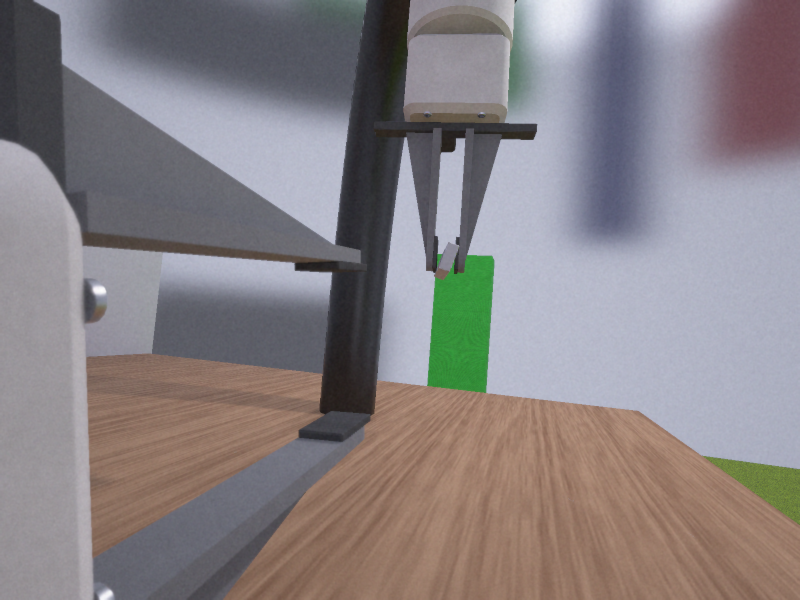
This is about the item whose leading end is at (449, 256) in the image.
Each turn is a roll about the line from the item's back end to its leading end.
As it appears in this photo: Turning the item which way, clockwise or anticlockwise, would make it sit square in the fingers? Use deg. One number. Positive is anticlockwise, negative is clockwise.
+17
